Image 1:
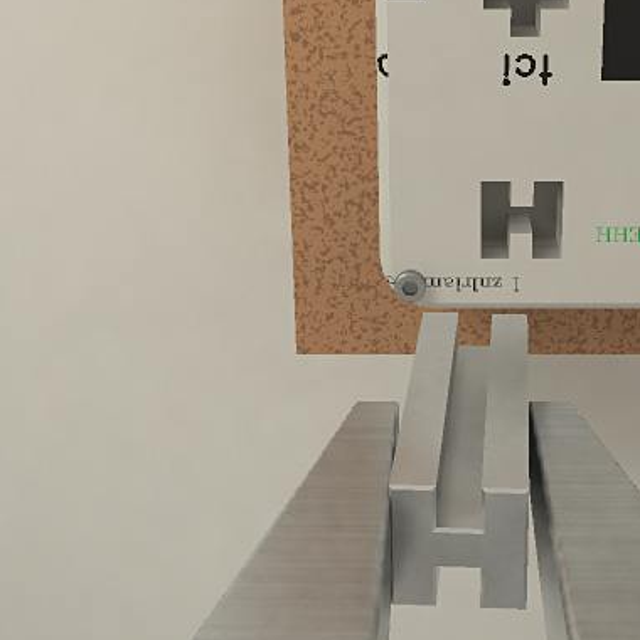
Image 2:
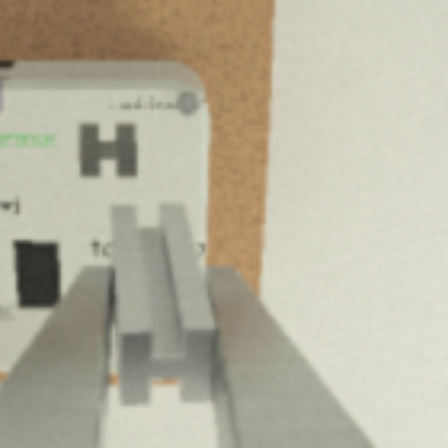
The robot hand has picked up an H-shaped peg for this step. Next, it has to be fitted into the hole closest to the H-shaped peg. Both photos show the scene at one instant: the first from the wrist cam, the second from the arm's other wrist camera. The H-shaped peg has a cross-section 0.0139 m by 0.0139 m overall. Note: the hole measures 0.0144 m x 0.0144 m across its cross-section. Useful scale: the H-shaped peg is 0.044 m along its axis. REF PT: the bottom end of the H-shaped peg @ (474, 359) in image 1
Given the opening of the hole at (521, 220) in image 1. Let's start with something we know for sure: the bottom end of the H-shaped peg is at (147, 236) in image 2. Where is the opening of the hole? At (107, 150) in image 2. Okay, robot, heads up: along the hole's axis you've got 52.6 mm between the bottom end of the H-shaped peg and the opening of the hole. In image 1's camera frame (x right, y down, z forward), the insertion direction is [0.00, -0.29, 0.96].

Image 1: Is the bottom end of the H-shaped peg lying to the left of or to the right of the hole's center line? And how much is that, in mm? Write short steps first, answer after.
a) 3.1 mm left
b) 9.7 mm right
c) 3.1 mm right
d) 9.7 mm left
Tip at (474, 359), hole at (521, 220)
Gap along the axis ≈ 52.6 mm
Pushed straight in, it lands at (467, 229)
Its miss has a component of 55.1 px to the left
Scale that way ≈ 5.67 px/mm
Offset = 55.1 / 5.67 = 9.7 mm
Answer: d
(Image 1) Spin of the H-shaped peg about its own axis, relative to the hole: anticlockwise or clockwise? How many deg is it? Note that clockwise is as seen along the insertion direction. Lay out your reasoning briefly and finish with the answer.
Across its tip, its midline runs from (423, 358) to (526, 361)
Matched to the hole, that would run from (423, 358) to (526, 361)
So it's rolled about 0°
Answer: 0°
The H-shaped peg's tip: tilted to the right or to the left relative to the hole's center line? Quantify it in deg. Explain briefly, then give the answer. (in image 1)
Tip at (474, 359)
30 mm back along its center line: (464, 476)
If it were straight, that would be at (481, 478)
The difference has a component of 16.7 px to the left
At about 9.01 px/mm, that's 16.7 / 9.01 = 1.9 mm
Its back end leans asin(1.9 / 30) = 4° that way, so its tip points to the right
Answer: right, 4°
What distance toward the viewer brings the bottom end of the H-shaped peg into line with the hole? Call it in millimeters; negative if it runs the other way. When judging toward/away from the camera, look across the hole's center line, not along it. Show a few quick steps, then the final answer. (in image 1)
Image 1: tip at (474, 359), hole at (521, 220)
Image 2: tip at (147, 236), hole at (107, 150)
Let g be the gap along the axis, d the offset away from image 1's camera, and s the offset to the right in image 1
s ≈ -9.7 mm
In image 1 it looks 17.3 mm out along the axis: 0.33 g + 0.94 d + 0.06 s = 17.3
In image 2 it looks 15.5 mm out along the axis: 0.35 g - 0.91 d + 0.23 s = 15.5
Solving: g = 52.3 mm, d = 0.6 mm
Answer: 0.6
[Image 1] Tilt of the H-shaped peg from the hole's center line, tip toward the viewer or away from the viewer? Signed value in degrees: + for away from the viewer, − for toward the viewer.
1
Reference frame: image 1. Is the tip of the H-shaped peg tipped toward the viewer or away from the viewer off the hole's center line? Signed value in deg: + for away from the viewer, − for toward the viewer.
1
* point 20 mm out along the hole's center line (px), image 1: (529, 261)
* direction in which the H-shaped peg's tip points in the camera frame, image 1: [0.06, -0.28, 0.96]
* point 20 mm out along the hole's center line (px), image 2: (104, 180)
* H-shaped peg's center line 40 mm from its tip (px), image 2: (164, 354)
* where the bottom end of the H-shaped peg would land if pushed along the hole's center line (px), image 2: (146, 143)
